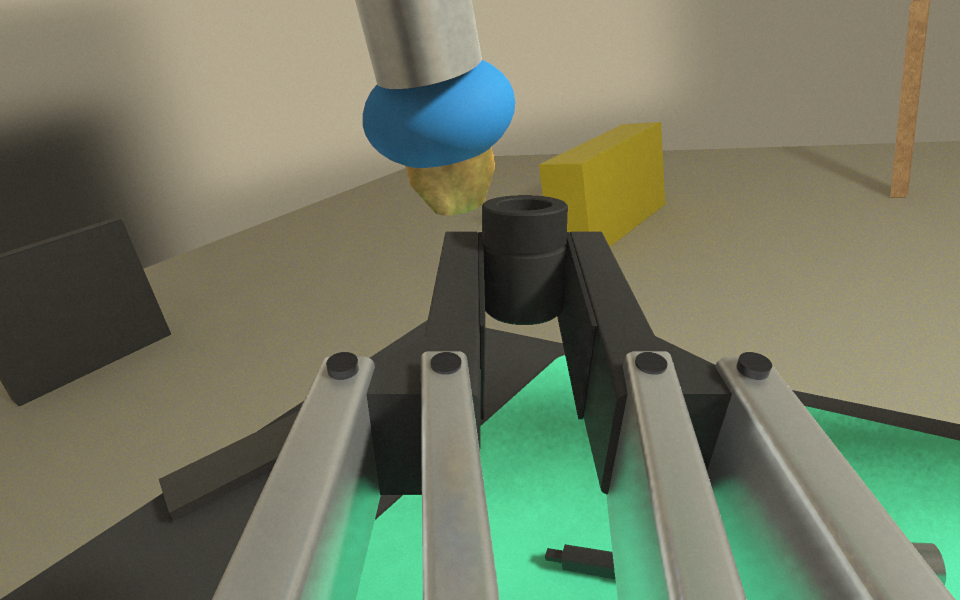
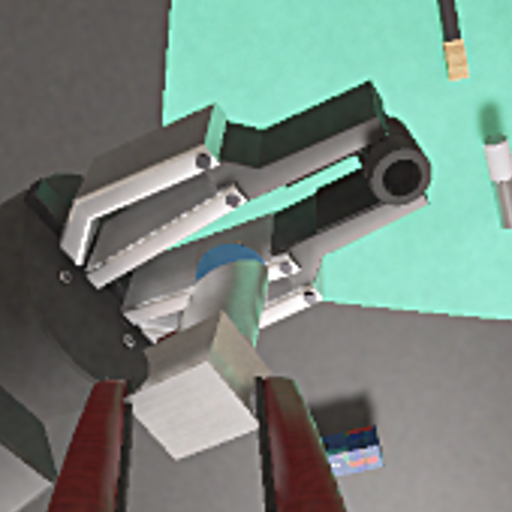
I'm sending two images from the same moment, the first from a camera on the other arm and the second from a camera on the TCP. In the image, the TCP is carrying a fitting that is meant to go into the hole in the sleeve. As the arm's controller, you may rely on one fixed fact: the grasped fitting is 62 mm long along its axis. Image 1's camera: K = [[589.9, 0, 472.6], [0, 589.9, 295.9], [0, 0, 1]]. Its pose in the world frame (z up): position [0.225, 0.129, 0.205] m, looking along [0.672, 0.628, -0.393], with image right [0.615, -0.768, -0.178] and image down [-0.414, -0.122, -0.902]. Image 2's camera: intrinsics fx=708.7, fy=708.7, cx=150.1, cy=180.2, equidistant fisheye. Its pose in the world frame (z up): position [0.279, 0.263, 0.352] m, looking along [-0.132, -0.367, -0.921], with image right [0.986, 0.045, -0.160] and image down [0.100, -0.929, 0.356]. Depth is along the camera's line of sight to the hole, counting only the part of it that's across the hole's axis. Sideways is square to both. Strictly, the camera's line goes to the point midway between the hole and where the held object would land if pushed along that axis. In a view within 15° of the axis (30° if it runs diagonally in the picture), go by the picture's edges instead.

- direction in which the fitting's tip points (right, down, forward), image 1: [0.19, 0.85, 0.48]
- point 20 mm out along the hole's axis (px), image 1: (526,102)
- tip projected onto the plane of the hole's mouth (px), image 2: (236,233)
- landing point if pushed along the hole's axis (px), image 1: (461,282)
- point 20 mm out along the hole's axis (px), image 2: (423,215)
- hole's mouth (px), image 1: (524,203)
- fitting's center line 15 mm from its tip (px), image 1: (432,83)
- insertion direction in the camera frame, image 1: [0.02, 0.93, 0.37]

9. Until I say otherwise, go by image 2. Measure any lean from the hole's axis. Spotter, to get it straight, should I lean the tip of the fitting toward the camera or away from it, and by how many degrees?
Toward the camera, 8°

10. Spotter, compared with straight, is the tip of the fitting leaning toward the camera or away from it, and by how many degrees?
Away from the camera, 8°
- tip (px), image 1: (459,204)

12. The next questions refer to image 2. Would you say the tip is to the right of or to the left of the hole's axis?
left

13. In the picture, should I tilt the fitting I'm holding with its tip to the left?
Yes
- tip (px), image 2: (239,254)
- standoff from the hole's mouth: 11 mm
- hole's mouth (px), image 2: (402,177)

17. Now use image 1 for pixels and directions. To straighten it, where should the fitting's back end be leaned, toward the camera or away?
It should be leaned away from the camera.
